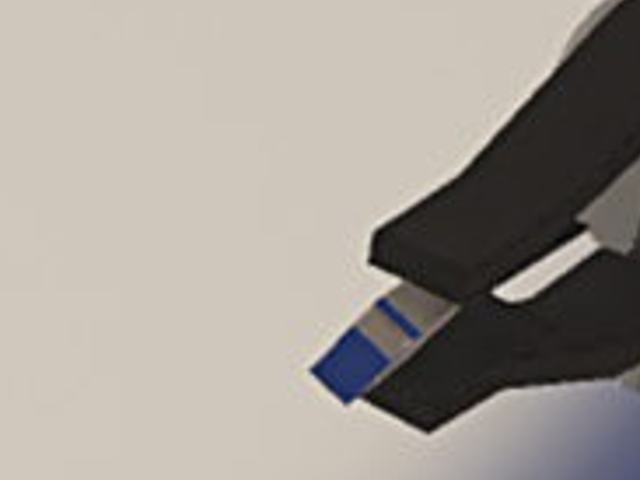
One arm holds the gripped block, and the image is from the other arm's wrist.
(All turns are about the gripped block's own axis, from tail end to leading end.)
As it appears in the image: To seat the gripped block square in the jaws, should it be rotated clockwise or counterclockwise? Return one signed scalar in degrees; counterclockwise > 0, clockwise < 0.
+25
